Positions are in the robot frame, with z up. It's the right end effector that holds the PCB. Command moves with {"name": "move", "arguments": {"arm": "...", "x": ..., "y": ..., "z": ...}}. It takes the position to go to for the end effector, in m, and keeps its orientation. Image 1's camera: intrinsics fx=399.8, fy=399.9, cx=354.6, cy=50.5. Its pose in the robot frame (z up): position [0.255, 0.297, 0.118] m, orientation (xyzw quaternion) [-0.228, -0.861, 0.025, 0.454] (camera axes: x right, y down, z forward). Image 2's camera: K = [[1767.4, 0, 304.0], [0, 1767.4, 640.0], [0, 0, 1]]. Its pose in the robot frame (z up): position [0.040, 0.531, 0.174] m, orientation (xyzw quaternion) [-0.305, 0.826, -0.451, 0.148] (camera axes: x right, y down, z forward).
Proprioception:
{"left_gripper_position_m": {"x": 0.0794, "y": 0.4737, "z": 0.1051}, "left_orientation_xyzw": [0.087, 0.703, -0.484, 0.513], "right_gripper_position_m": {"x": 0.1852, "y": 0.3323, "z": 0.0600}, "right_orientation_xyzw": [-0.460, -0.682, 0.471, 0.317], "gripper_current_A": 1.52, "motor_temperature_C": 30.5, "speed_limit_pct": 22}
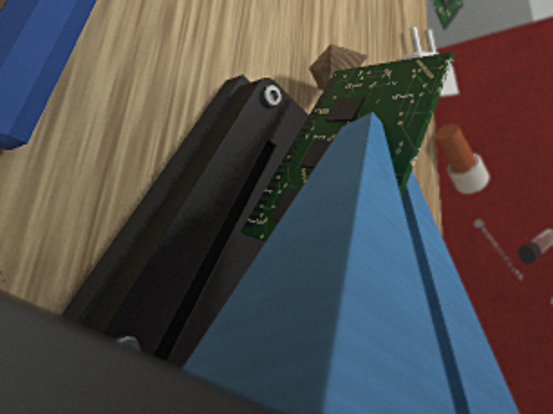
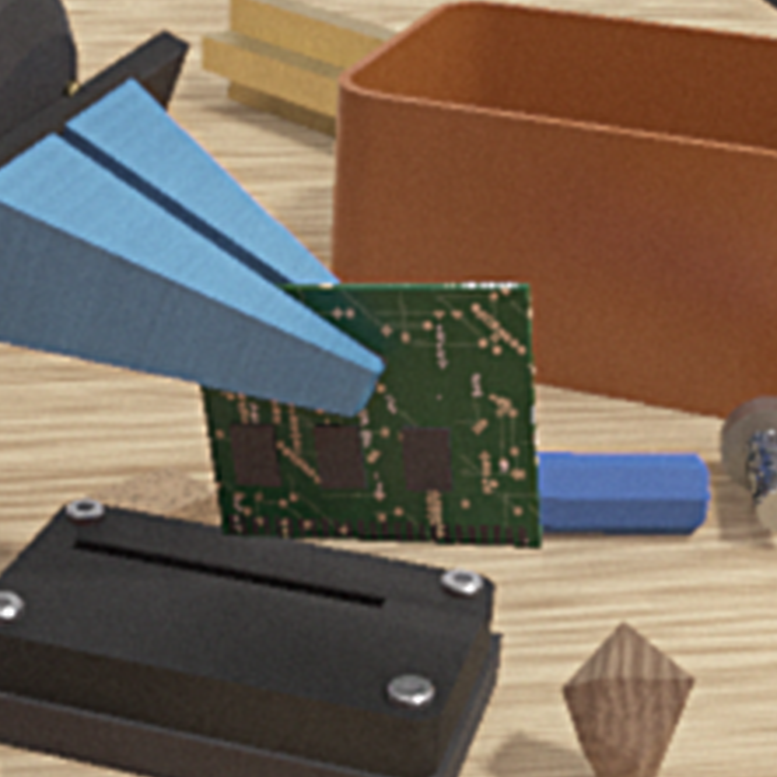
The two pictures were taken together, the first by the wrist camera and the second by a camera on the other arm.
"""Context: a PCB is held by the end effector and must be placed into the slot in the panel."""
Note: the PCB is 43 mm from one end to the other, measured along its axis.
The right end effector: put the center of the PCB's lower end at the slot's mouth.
{"name": "move", "arguments": {"arm": "right", "x": 0.2090, "y": 0.3422, "z": 0.0489}}

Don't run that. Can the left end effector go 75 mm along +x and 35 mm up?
{"name": "move", "arguments": {"arm": "left", "x": 0.1544, "y": 0.4737, "z": 0.1401}}

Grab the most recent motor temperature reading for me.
30.5 C
